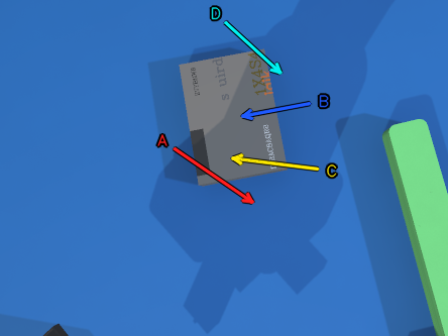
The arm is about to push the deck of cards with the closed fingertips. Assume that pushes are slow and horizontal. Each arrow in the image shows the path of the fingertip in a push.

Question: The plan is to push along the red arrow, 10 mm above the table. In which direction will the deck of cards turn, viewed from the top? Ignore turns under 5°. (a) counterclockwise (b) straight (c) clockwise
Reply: a
